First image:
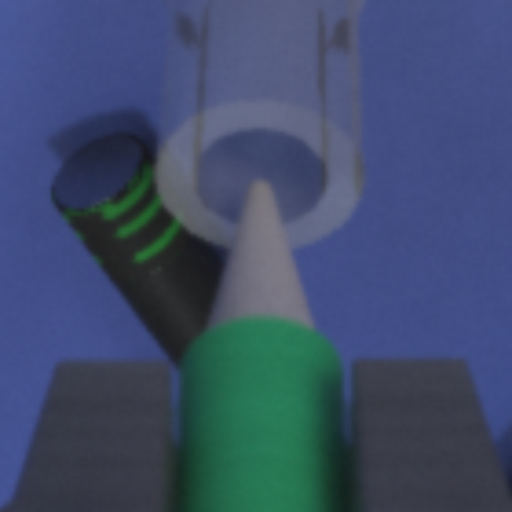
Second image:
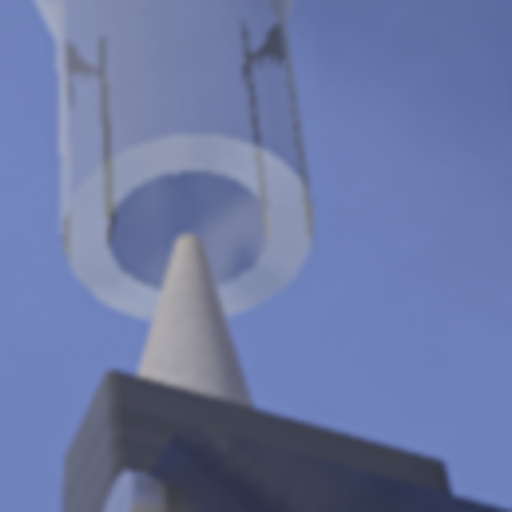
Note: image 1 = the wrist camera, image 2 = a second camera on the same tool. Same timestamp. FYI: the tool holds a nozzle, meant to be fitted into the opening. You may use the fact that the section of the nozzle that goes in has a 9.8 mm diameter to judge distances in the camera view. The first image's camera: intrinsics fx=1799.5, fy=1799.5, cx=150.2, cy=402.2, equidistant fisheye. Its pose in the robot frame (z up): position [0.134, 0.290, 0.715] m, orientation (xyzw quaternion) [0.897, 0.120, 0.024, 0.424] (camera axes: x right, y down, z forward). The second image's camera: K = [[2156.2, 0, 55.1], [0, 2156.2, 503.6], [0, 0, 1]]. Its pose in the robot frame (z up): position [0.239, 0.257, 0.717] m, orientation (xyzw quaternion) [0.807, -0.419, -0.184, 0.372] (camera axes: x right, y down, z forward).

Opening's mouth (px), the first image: [259, 179]
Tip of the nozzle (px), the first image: [259, 189]
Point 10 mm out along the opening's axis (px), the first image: [257, 262]
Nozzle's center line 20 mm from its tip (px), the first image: [261, 355]
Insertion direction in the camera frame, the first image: [0.06, -0.77, 0.64]
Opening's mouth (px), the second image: [188, 233]
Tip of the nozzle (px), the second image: [189, 245]
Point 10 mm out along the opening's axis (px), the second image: [196, 332]
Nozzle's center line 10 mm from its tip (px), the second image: [190, 340]
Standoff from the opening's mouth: 1.3 mm
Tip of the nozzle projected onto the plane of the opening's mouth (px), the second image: [188, 233]
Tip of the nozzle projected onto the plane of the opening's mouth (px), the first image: [259, 179]
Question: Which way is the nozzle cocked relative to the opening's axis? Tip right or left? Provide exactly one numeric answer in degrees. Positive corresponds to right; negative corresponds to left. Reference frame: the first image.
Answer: -1
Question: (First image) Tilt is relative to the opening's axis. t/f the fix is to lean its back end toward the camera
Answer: false
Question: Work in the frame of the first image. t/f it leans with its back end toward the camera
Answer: true
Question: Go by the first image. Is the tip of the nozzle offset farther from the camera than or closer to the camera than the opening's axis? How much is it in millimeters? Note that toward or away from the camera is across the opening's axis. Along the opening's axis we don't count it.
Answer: 0.0 mm
